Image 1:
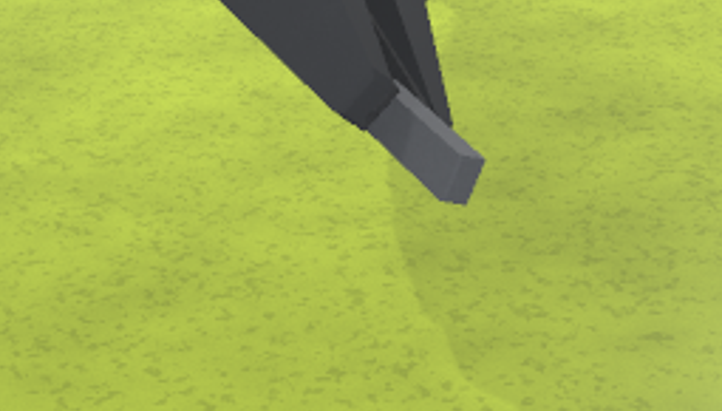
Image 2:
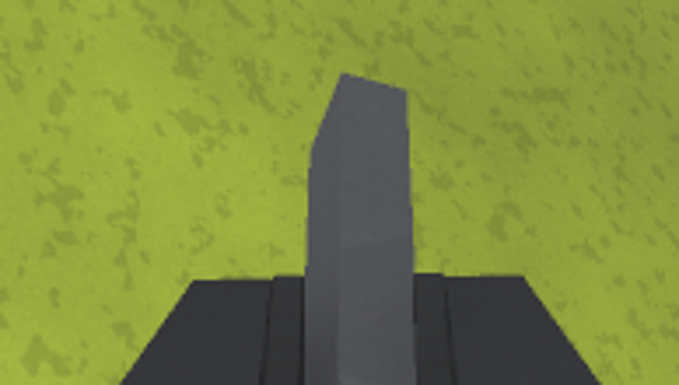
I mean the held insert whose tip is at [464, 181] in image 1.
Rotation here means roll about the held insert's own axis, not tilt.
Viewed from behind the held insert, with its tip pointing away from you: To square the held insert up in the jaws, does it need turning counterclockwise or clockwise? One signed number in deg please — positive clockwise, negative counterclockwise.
-19

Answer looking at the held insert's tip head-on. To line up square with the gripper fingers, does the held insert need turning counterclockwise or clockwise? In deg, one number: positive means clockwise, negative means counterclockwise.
19
